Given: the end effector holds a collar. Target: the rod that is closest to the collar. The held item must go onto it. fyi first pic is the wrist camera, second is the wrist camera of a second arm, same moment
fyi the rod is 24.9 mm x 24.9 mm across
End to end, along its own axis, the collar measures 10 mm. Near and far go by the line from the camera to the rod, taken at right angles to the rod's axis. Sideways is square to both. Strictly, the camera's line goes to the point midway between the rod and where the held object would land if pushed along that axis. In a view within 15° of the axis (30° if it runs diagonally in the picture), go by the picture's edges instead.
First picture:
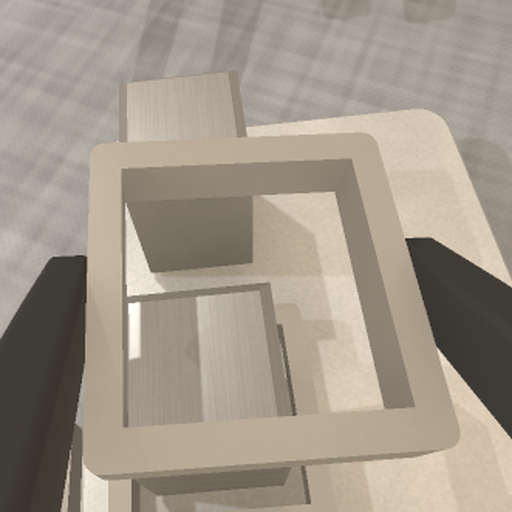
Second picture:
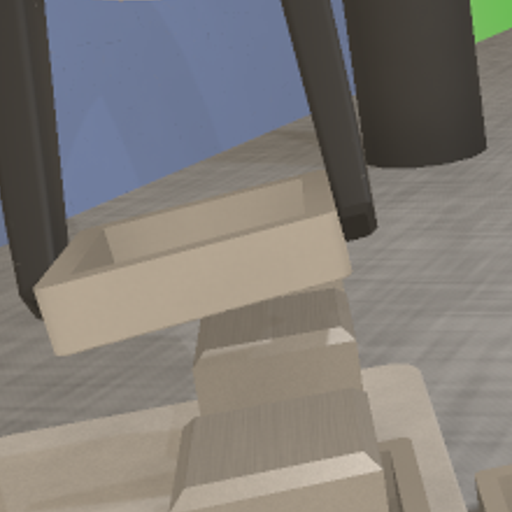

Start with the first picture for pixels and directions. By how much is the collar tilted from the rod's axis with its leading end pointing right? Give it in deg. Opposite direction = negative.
-7

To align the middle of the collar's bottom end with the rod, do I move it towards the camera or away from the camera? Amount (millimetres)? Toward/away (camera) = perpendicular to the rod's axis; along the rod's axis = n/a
5 mm towards

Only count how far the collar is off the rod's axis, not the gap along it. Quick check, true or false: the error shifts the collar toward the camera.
False

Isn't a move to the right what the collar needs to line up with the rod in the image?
No

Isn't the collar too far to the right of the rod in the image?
Yes

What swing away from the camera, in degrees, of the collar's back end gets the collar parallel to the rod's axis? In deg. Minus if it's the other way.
3

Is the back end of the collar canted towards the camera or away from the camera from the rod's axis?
Towards
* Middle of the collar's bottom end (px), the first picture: x=243, y=300
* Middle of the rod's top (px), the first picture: x=199, y=364
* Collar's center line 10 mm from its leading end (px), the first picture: x=252, y=275
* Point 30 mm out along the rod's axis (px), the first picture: x=177, y=289
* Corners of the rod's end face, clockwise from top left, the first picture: x=128, y=303, x=259, y=290, x=280, y=436, x=129, y=449
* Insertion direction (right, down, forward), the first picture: [0.09, 0.58, 0.81]
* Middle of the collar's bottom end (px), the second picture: x=216, y=281
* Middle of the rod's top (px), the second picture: x=273, y=317
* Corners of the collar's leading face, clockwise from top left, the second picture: x=98, y=285, x=340, y=221, x=353, y=276, x=53, y=360
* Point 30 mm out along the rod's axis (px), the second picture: x=246, y=142
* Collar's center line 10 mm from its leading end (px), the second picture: x=198, y=222
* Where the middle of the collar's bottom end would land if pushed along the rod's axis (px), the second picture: x=225, y=336
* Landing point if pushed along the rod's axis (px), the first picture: x=244, y=322

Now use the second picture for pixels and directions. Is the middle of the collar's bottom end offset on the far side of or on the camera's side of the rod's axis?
Camera's side

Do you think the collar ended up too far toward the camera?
Yes

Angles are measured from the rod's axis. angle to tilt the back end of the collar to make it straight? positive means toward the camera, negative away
+4°

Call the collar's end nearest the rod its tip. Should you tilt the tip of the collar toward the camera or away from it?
away
